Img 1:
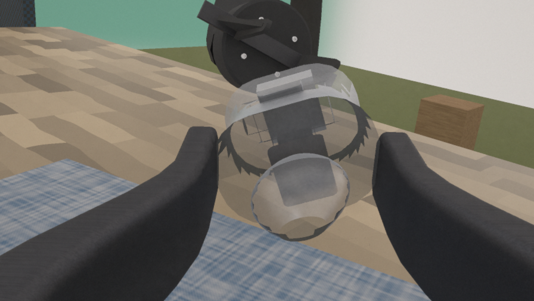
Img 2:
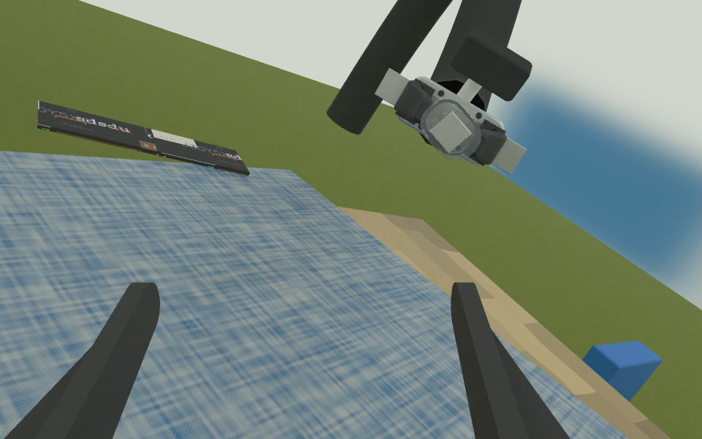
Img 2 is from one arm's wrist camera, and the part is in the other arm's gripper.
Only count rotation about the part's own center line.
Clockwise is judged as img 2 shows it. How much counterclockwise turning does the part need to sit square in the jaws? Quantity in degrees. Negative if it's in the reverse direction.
18
